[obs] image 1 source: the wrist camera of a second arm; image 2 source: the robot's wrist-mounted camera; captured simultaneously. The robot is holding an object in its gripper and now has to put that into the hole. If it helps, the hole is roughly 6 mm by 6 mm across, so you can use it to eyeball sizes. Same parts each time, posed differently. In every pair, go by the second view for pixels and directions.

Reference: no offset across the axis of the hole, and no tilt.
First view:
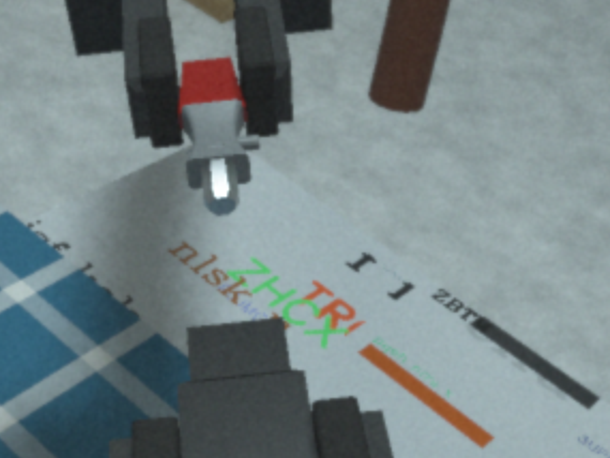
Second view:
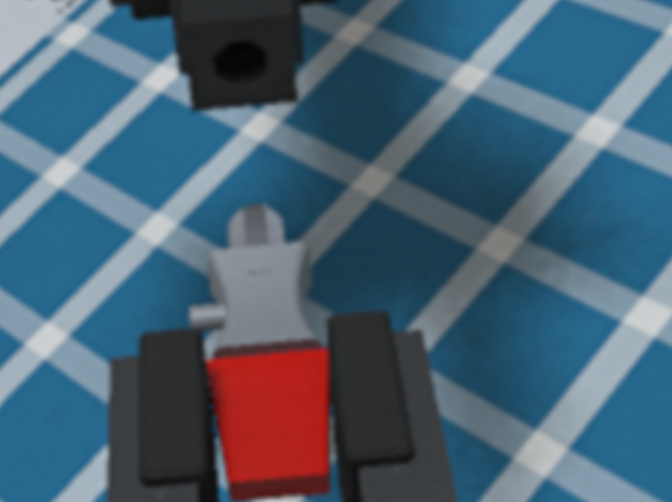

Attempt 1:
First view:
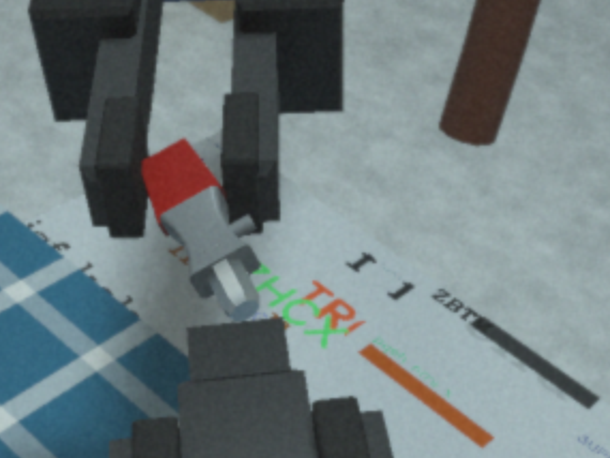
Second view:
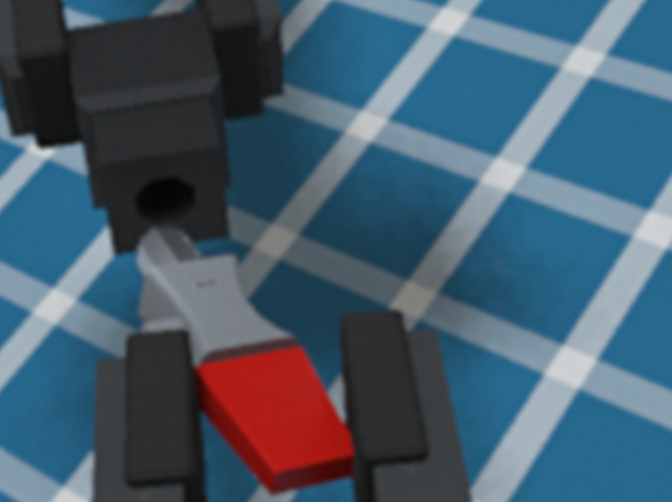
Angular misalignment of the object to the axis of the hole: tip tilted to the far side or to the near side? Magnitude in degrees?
0°

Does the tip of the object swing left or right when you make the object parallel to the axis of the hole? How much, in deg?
right, 17°
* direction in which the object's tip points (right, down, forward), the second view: [-0.45, -0.50, 0.74]
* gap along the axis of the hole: 6 mm

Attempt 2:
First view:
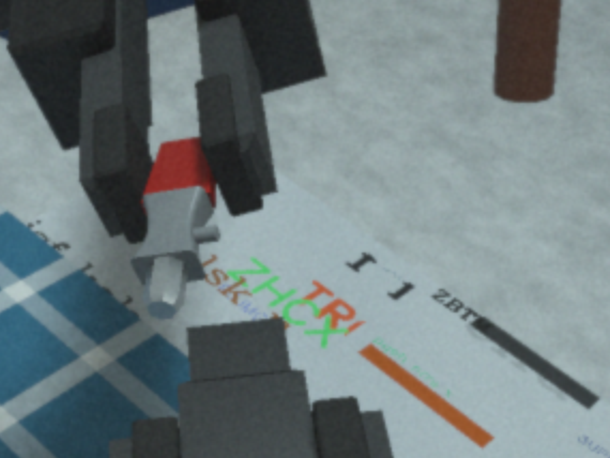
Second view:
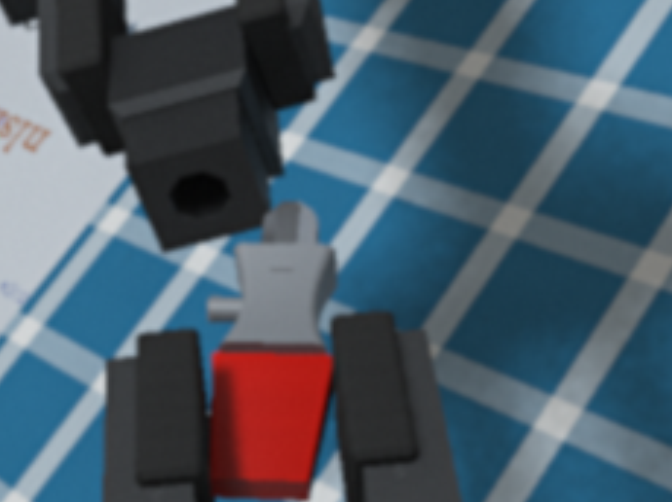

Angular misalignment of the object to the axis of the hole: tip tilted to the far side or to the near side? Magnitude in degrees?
near side, 3°

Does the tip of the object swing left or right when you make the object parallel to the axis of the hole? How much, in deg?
left, 9°
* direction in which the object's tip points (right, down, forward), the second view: [0.10, -0.62, 0.78]
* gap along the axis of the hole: 8 mm

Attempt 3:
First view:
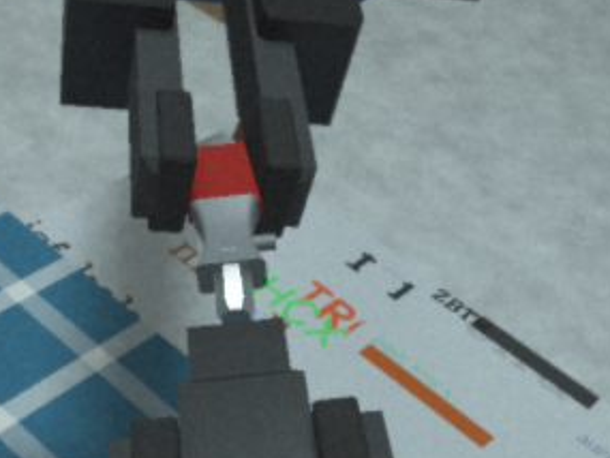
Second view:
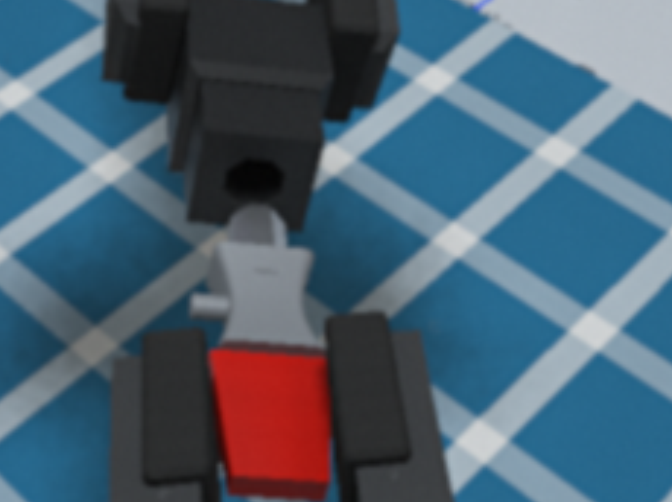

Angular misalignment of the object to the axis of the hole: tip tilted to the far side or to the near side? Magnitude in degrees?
0°

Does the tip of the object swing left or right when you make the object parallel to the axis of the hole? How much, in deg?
0°
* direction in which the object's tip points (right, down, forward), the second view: [-0.06, -0.61, 0.79]
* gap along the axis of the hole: 5 mm
